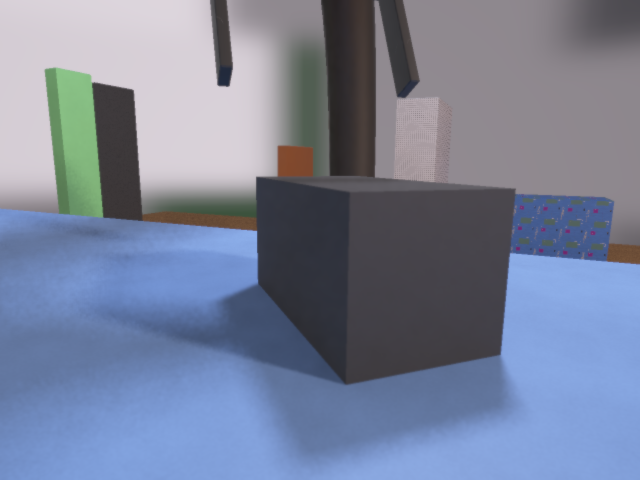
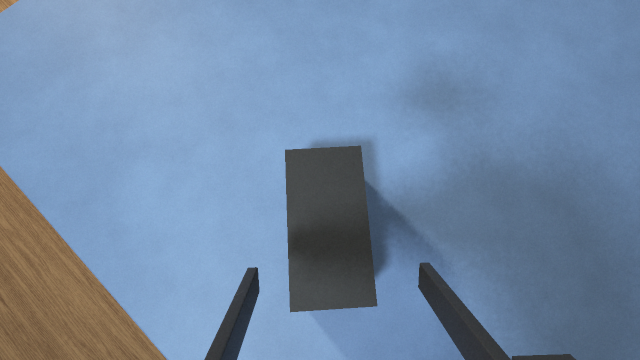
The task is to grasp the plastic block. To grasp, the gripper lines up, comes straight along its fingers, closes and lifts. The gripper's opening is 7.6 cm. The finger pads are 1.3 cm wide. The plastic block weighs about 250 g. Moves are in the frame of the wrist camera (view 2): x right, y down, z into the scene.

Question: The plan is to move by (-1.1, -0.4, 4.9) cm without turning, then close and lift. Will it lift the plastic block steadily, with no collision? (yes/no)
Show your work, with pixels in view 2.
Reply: Open fingertips: (259, 245) and (375, 242)
Their height above the table: 4.3 cm
Way in: clear.
The fingers overlap it by 1.2 cm from their tips.
Width at the pads: 5.2 cm
Once gripped, the pads press on it head-on.
Weight: about 250 g
Center of mass: (326, 225)
The pads can hold that.
Answer: yes

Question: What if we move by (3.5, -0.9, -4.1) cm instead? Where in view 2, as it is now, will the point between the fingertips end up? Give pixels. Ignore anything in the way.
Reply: (456, 293)
